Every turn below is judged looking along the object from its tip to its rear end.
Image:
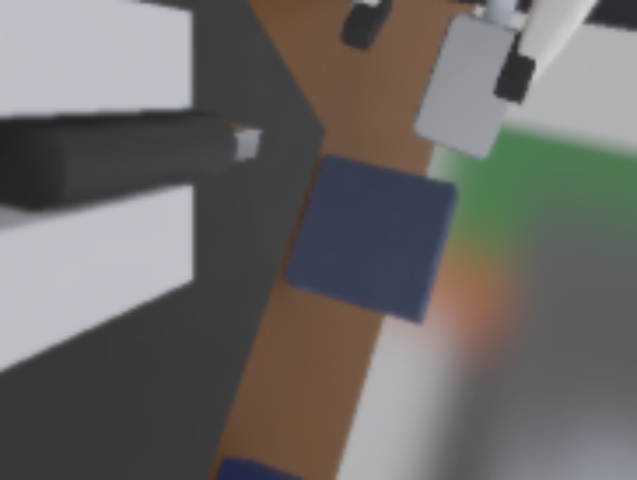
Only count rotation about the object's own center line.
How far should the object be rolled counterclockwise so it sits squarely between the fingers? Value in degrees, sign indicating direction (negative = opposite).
-11

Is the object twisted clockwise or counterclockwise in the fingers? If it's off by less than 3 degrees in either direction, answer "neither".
counterclockwise
